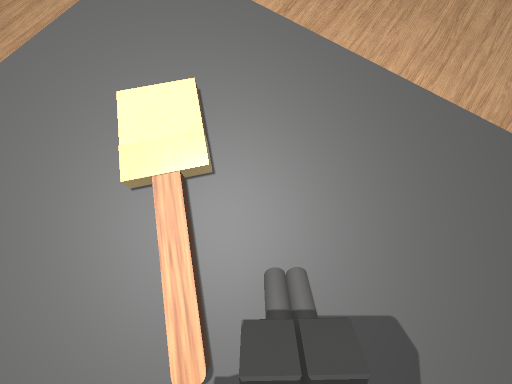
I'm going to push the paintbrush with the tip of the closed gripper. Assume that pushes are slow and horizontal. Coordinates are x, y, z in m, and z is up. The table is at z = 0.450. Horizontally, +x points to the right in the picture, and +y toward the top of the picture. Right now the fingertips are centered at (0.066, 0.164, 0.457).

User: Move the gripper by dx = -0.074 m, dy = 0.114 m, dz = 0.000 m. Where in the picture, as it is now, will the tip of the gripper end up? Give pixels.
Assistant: (177, 111)

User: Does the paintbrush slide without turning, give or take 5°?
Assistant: No.
